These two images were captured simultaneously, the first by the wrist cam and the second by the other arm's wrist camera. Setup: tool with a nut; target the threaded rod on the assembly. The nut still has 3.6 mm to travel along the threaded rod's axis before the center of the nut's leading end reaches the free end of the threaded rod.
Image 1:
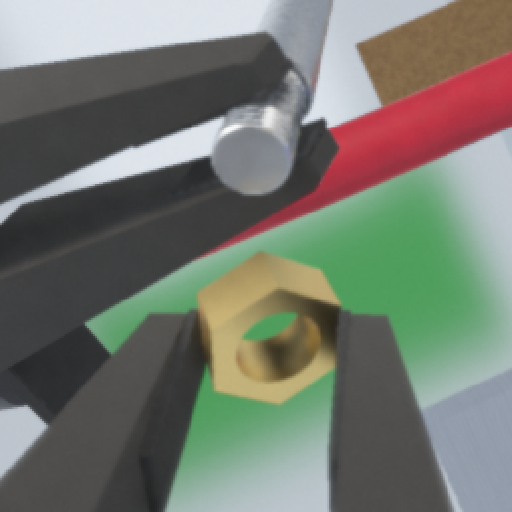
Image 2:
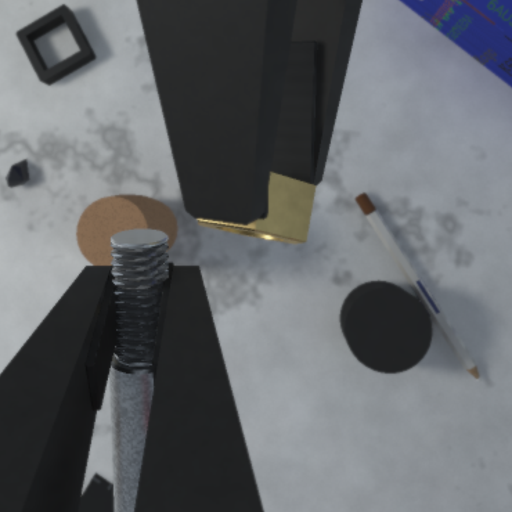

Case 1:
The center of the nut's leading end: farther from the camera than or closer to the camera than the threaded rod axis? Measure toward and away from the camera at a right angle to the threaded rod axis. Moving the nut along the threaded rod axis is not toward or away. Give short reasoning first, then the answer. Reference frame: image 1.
Image 1: leading end at (261, 308), threaded rod at (251, 160)
Image 2: leading end at (249, 233), threaded rod at (139, 236)
Let g be the gap along the axis, d the offset away from image 1's camera, and s the offset to the right in image 1
s ≈ 7.2 mm
In image 1 it looks 21.6 mm out along the axis: 0.47 g + 0.88 d - 0.06 s = 21.6
In image 2 it looks -0.4 mm out along the axis: 0.96 g - 0.22 d + 0.17 s = -0.4
Solving: g = 3.6 mm, d = 23.1 mm
=> farther

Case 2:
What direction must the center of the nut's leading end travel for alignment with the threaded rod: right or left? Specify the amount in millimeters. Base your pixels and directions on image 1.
7.2 mm left
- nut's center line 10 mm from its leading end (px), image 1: (278, 347)
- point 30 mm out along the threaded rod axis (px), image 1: (213, 276)
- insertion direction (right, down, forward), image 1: [-0.01, -0.50, 0.87]
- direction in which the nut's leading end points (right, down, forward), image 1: [-0.37, -0.49, 0.79]
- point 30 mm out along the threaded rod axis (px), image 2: (135, 85)
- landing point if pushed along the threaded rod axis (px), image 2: (248, 252)
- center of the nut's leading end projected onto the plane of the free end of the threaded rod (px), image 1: (264, 294)

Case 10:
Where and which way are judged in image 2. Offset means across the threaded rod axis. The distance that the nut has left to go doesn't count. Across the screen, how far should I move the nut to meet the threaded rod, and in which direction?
21.0 mm to the left

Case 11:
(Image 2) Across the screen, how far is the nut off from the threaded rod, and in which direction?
21.0 mm to the right
